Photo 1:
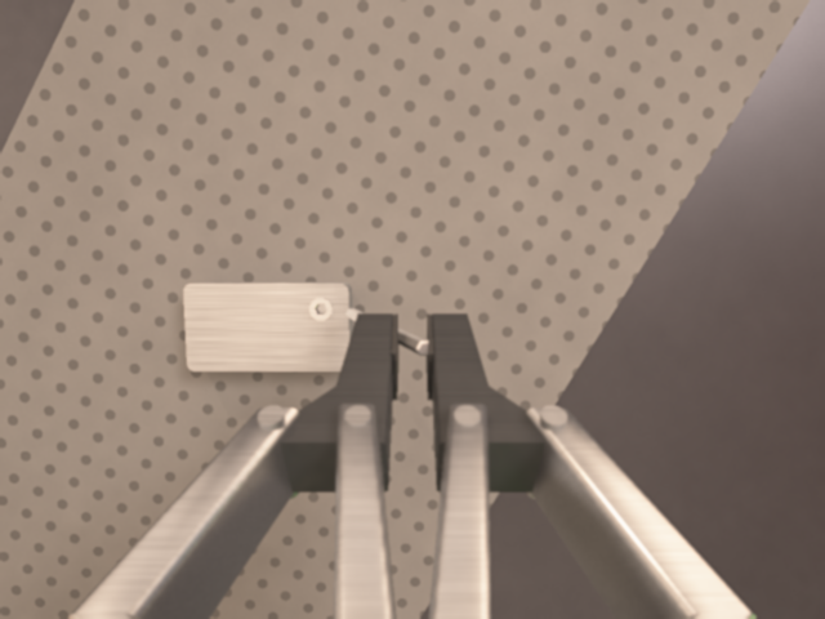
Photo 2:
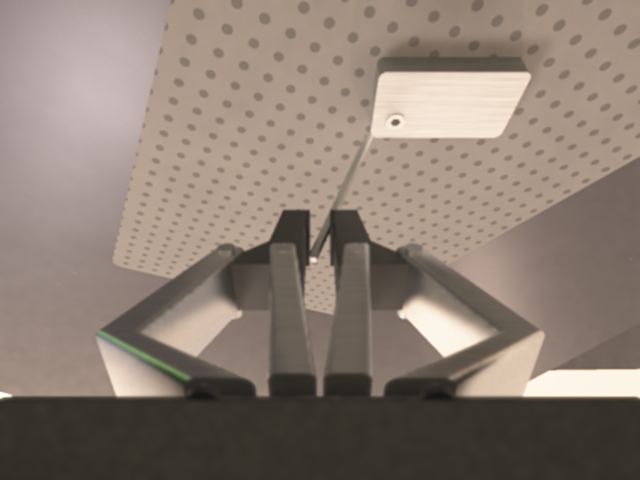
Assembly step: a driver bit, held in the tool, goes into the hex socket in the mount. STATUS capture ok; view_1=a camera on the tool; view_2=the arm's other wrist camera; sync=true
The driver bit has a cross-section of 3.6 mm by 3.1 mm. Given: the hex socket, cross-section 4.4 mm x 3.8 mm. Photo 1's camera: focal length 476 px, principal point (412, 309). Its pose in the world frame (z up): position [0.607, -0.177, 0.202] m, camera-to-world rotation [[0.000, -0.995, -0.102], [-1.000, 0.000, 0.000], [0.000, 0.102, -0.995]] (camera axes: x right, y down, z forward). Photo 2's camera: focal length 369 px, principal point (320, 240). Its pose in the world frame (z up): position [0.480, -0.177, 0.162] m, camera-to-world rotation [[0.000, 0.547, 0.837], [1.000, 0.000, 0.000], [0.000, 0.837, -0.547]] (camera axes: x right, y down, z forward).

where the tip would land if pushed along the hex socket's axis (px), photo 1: (354, 310)

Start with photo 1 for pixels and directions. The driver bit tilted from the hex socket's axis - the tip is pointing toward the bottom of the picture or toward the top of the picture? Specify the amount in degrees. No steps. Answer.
up, 1 deg

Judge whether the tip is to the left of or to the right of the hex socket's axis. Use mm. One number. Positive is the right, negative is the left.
12.2
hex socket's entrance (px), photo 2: (395, 122)

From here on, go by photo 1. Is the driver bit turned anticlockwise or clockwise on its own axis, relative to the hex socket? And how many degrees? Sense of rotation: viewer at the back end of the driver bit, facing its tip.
Can't tell exactly from this view: probably between 16 deg clockwise and 15 deg anticlockwise. A closer look or another angle would help.
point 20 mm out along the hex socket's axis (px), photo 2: (400, 154)
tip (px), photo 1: (351, 312)

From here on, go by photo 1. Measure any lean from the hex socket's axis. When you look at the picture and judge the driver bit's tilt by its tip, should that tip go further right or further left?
The tip should go further right.

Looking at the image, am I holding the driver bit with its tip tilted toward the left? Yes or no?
Yes
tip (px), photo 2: (369, 135)
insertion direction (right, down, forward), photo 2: [0.00, -0.84, 0.55]
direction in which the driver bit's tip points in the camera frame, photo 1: [-0.36, -0.11, 0.93]
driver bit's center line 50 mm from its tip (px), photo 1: (398, 336)
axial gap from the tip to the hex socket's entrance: 8.6 mm
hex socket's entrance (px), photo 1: (320, 309)
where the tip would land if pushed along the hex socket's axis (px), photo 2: (368, 122)
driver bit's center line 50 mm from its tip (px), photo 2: (329, 221)
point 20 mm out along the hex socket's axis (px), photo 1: (308, 315)

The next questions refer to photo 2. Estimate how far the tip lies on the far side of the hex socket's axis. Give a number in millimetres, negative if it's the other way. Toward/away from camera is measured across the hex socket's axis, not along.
-3.3

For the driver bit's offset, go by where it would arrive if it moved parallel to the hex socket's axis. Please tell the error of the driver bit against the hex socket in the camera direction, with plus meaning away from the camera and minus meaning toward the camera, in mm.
-3.3 mm
